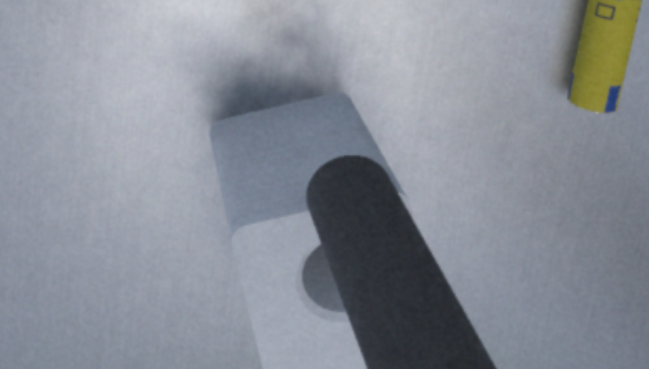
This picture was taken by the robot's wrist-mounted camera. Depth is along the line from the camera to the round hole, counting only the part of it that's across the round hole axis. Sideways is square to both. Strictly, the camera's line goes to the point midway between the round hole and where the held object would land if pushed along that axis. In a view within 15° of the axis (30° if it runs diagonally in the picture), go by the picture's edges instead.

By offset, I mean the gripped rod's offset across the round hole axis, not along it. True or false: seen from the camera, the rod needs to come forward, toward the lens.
False
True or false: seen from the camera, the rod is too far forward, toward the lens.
True
